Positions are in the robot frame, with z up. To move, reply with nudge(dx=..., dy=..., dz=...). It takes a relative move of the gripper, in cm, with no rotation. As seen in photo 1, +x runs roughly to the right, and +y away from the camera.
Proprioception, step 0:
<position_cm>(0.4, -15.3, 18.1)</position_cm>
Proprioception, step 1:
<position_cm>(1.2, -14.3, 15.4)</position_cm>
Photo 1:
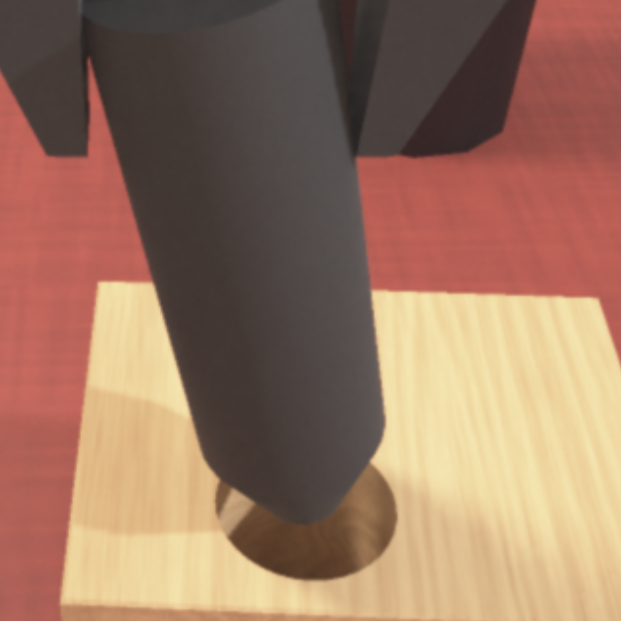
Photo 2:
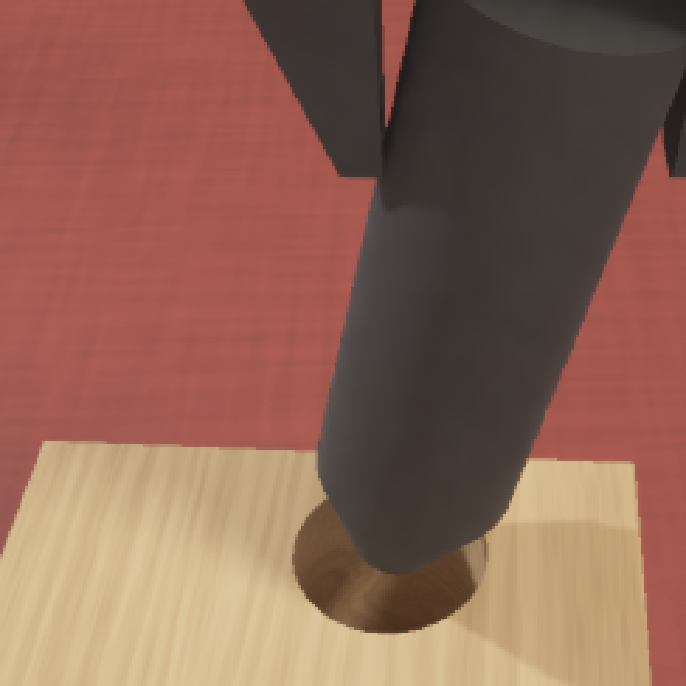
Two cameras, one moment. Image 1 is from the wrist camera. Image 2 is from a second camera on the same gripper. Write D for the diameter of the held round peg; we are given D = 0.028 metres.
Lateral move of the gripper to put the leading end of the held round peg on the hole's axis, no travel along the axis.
nudge(dx=0.1, dy=0.0, dz=0.0)
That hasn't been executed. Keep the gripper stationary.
nudge(dx=0.0, dy=0.0, dz=0.0)
